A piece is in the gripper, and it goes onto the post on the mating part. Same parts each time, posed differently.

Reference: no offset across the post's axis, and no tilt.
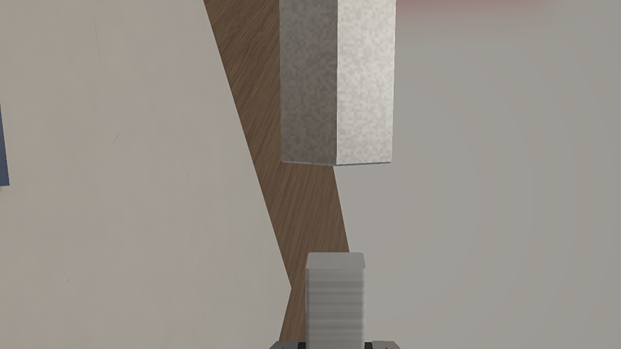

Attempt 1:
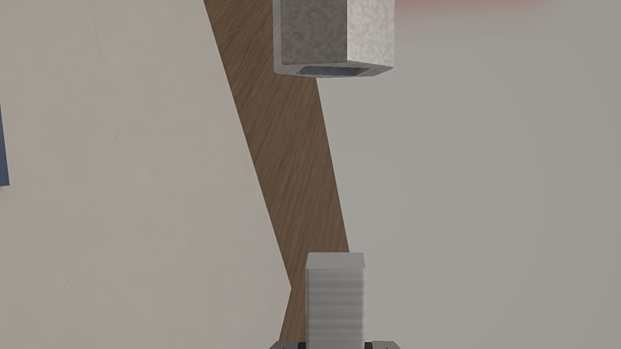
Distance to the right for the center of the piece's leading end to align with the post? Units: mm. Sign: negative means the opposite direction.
0.8

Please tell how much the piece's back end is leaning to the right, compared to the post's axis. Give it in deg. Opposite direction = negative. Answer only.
-1

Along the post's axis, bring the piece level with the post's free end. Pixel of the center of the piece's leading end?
(330, 262)

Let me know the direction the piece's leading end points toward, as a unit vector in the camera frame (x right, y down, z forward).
[0.00, 0.99, 0.11]

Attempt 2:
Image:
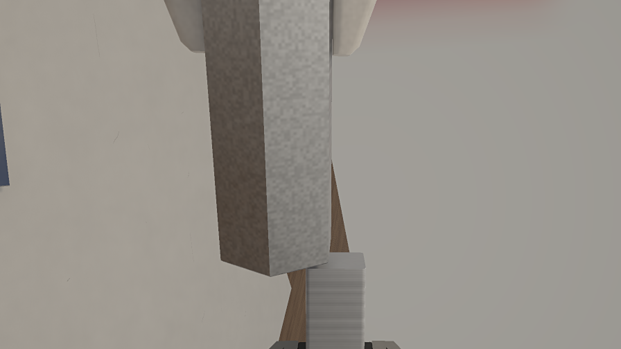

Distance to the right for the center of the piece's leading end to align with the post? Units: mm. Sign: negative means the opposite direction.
9.4

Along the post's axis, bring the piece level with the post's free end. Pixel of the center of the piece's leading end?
(278, 260)

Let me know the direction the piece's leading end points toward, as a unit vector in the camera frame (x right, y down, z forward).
[-0.02, 0.94, 0.35]

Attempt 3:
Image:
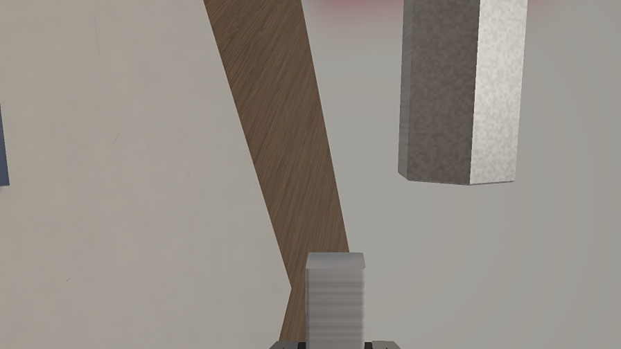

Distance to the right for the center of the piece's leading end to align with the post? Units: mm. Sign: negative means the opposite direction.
-18.8

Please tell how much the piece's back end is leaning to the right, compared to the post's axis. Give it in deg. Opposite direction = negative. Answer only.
0

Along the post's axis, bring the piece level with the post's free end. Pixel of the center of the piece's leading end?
(449, 261)

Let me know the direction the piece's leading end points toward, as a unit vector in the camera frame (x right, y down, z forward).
[-0.02, 0.99, 0.16]

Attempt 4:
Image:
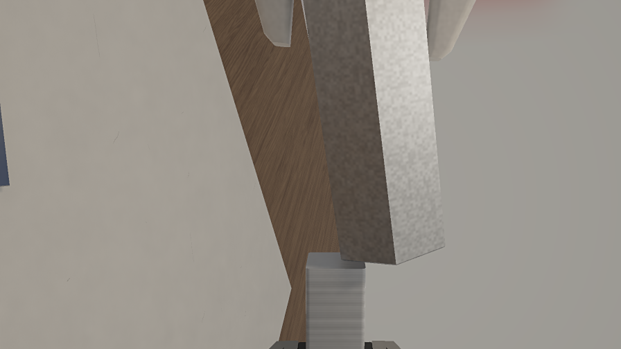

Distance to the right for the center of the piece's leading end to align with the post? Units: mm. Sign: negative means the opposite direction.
-9.1

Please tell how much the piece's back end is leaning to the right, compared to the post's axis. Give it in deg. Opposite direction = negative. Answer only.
-8

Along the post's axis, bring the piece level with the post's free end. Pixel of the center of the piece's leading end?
(390, 258)

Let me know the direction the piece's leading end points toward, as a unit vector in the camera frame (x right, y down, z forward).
[0.13, 0.95, 0.27]

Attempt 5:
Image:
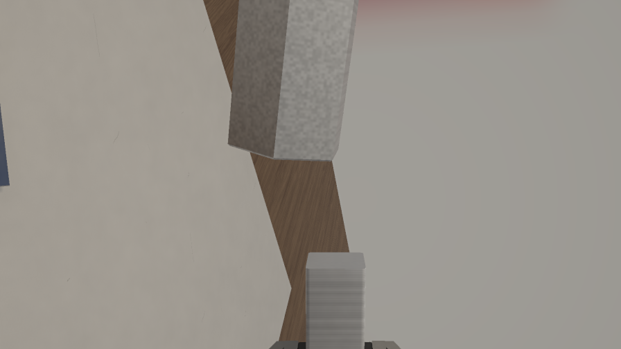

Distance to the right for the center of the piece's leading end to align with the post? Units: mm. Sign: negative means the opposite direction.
8.3

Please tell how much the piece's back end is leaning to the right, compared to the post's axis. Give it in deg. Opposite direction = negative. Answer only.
7

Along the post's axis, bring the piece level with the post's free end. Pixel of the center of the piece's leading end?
(286, 253)

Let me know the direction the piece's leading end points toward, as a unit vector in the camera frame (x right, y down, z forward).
[-0.14, 0.95, 0.28]

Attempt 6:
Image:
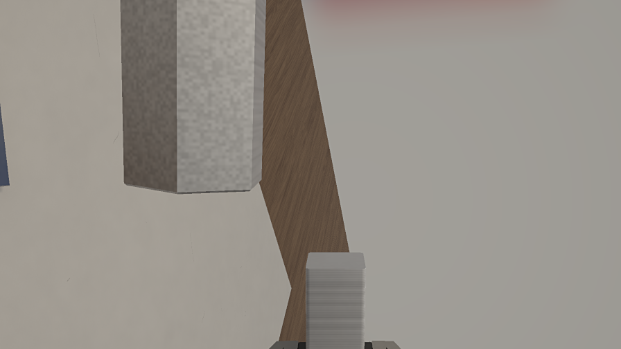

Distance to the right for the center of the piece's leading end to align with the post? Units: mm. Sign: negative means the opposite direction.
20.7

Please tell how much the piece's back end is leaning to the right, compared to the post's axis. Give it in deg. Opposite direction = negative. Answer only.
2

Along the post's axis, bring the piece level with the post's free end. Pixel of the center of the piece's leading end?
(201, 278)

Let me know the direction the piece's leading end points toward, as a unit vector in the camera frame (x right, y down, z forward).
[-0.06, 0.98, 0.17]
